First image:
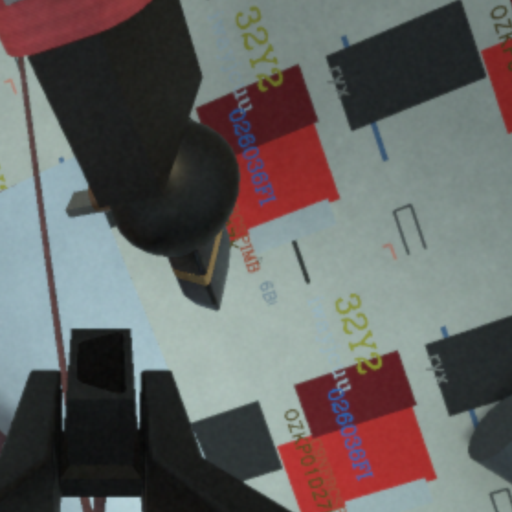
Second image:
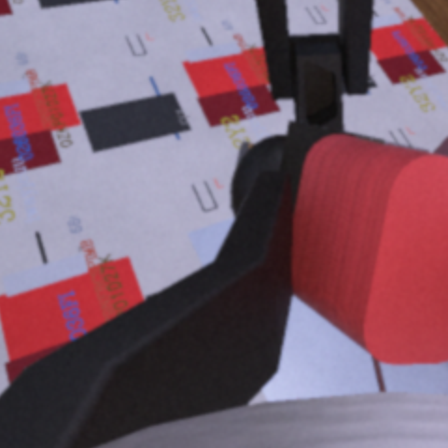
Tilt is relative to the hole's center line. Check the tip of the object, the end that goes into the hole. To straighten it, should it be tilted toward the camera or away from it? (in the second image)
Toward the camera
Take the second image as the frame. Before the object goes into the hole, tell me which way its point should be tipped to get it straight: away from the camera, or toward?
Toward
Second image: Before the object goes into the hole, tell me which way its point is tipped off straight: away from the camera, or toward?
Away
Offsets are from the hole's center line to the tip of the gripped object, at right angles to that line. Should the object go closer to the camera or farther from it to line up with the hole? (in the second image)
Closer
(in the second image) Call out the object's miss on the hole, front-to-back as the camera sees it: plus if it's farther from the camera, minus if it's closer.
+20.2 mm
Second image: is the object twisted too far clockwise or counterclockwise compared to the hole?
clockwise
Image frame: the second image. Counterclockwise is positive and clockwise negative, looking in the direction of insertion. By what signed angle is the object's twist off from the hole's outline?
-19°
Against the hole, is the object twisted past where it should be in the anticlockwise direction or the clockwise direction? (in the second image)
clockwise
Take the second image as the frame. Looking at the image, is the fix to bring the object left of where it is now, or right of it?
The fix is to bring it right.
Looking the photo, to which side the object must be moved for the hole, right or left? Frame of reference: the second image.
Right
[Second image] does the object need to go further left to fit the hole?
no
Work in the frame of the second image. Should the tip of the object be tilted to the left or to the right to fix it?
The tip should be tilted to the right.
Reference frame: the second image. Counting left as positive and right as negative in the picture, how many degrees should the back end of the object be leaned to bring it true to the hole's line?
22°
